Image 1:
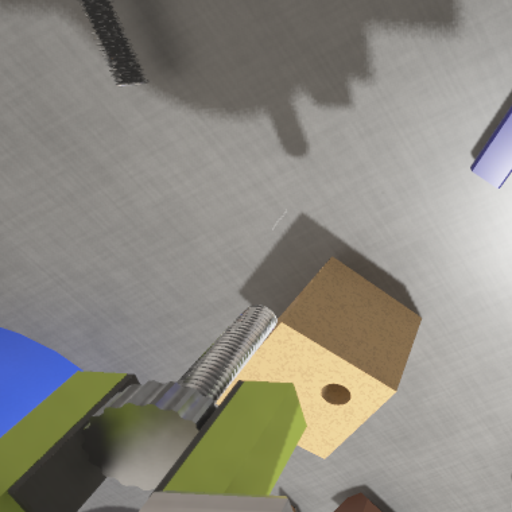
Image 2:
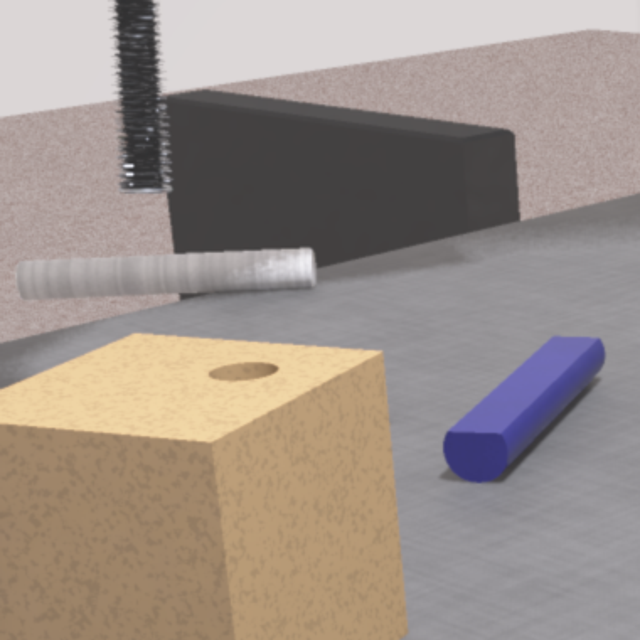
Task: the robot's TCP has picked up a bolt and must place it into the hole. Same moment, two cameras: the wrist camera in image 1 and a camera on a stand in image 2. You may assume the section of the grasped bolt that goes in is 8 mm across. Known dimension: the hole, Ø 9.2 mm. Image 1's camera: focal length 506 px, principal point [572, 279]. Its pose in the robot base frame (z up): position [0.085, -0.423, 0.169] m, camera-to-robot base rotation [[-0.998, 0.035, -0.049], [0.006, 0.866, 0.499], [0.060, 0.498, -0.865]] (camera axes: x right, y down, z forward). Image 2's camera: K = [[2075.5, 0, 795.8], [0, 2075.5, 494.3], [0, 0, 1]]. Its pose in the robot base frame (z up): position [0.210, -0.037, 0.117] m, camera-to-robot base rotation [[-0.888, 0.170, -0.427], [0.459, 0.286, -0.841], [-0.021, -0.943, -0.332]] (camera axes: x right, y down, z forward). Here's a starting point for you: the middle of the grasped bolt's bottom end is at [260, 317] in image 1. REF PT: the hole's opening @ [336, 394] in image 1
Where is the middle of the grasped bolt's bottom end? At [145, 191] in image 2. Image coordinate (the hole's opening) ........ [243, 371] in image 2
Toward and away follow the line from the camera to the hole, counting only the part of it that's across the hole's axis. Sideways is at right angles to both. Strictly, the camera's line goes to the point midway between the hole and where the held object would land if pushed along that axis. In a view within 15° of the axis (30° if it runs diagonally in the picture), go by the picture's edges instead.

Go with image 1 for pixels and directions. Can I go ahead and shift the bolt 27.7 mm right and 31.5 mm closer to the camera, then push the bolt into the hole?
Not yet. That move goes the wrong way. Swing the bolt's tail end 7° farther from the camera, pivoting on its tip. Shift the bolt 27.7 mm right and 31.5 mm farther from the camera. Then slide it straight in.
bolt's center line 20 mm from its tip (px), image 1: [221, 363]
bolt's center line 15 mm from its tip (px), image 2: [139, 88]
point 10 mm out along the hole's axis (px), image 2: [235, 298]
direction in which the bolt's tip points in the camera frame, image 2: [-0.01, 0.98, 0.22]
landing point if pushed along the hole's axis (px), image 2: [159, 308]
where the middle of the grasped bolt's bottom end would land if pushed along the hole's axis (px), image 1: [290, 282]
